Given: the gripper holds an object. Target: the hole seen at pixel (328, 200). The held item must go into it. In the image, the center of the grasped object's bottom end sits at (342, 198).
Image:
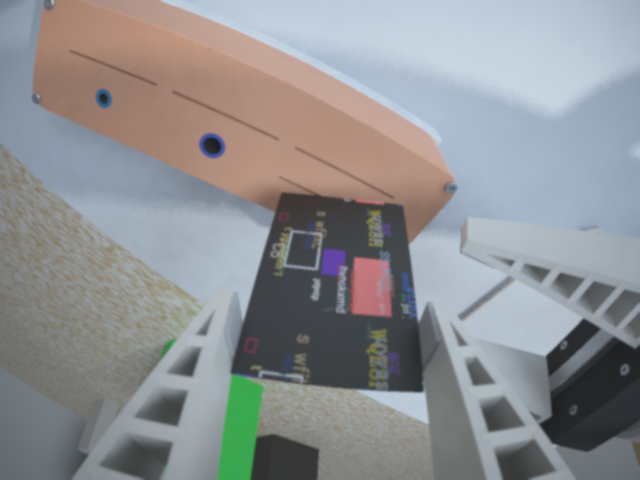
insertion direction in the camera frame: [0.04, -0.64, 0.77]
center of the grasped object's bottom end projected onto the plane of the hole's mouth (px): (342, 179)
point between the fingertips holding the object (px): (332, 316)
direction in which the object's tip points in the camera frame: [0.08, -0.67, 0.74]
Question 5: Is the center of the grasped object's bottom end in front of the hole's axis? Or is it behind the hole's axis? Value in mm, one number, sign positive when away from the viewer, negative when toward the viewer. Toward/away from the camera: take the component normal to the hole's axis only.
-12.2
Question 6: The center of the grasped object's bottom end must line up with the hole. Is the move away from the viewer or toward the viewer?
away
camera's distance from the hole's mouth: 17.3 cm
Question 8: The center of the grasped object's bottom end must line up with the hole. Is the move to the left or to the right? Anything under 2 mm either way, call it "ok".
left
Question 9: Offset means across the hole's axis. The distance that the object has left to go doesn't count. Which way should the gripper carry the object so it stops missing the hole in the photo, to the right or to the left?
It should carry it to the left.
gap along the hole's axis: 16.4 mm
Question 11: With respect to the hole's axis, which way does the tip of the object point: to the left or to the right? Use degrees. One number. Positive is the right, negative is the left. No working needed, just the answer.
+2
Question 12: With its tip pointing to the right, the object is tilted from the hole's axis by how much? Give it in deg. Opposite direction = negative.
+2
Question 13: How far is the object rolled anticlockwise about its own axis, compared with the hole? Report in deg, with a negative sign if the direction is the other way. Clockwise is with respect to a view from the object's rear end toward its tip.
+25
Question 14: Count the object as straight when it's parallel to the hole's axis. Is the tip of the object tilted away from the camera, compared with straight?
No
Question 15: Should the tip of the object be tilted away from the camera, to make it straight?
Yes
